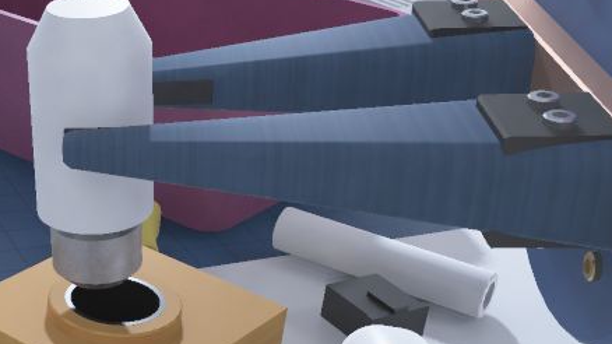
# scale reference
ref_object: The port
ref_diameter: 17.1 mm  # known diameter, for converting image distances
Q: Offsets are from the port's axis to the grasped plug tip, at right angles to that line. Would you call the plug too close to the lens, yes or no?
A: No
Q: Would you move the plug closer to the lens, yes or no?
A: Yes
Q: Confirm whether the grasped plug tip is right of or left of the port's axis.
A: Left
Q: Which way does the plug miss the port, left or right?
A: left
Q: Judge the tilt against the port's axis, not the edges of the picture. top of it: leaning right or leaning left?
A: left
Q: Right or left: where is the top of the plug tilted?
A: left
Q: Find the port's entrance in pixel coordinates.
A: [115, 299]
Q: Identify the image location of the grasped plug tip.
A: [97, 273]
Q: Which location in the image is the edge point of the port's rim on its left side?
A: [70, 295]
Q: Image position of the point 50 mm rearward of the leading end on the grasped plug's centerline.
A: [88, 15]
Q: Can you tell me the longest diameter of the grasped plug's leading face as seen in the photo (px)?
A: 62 px
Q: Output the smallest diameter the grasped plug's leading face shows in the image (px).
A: 31 px
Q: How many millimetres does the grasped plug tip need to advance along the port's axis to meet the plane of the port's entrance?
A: 4.7 mm
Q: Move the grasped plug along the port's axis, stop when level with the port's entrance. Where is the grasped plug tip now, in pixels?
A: [95, 294]
